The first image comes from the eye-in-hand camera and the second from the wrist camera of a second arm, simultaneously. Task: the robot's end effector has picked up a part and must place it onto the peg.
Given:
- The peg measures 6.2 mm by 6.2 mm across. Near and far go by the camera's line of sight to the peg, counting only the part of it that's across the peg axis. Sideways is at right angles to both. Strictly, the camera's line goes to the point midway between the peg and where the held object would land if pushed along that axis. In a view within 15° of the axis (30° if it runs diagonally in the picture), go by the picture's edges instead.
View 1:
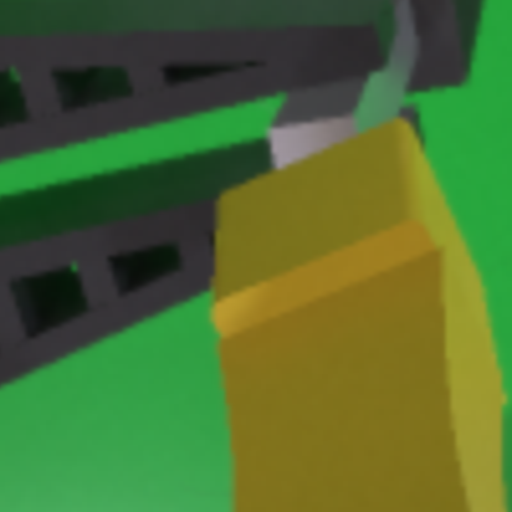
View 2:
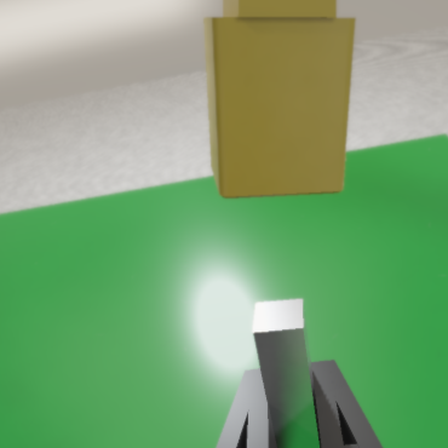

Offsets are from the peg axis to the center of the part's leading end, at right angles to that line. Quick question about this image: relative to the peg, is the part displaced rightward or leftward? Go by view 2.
It's displaced rightward.

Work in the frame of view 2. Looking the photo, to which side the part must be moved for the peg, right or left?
Left

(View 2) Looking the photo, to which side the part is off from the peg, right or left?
Right

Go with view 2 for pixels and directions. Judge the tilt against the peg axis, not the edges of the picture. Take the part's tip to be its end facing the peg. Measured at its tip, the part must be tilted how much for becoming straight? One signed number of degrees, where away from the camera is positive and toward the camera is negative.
+5°

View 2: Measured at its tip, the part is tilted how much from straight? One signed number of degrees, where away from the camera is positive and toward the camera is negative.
-5°

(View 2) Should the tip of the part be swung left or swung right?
It should be swung right.

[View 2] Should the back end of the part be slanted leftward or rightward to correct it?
It should be slanted leftward.

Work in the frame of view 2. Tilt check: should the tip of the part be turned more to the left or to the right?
right

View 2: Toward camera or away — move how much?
3 mm toward the camera.

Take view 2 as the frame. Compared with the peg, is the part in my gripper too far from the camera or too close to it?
It's too far from the camera.

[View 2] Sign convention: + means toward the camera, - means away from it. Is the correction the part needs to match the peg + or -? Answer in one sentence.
The correction is +.
